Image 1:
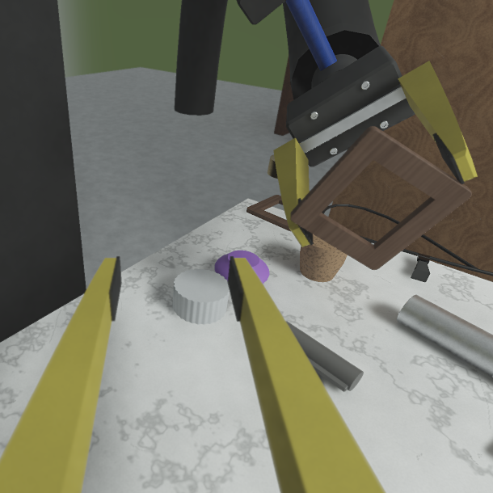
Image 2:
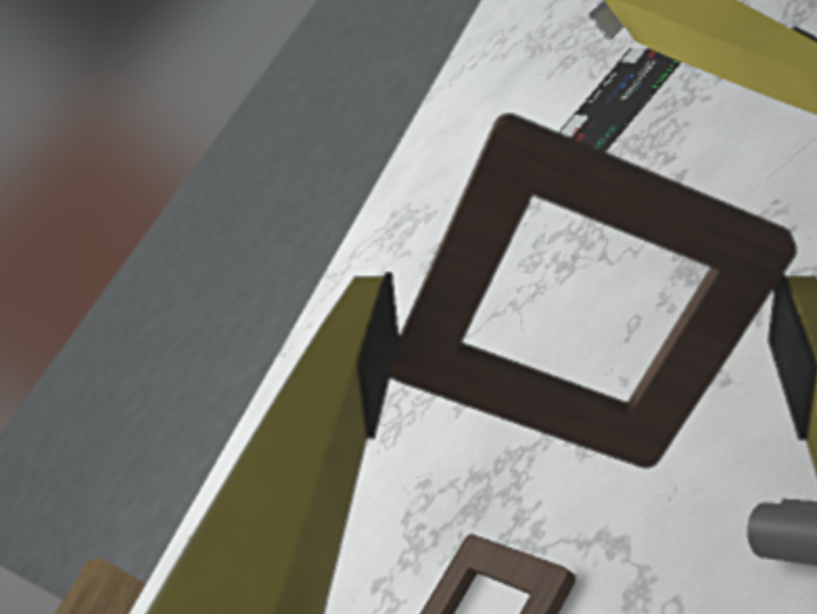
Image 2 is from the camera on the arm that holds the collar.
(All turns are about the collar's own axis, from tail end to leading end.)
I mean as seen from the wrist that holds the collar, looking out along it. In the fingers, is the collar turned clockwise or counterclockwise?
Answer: Clockwise
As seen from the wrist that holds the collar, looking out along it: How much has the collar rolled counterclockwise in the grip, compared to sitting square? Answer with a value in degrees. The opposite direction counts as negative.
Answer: -24.5
